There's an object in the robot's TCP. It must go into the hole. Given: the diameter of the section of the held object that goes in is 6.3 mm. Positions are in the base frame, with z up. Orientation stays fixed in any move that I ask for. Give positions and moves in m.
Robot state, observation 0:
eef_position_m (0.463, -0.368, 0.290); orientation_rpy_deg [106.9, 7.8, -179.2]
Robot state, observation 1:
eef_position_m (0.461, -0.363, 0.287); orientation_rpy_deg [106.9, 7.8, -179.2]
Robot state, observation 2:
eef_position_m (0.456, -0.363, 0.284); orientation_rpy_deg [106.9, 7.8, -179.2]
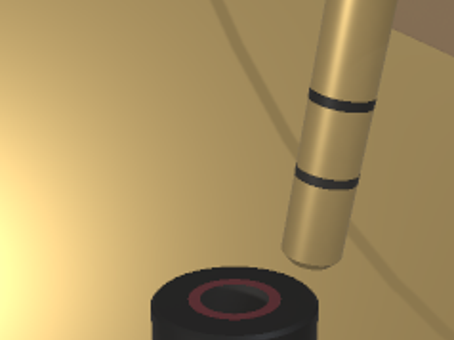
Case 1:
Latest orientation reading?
[106.9, 7.8, -179.2]

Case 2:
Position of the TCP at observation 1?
(0.461, -0.363, 0.287)
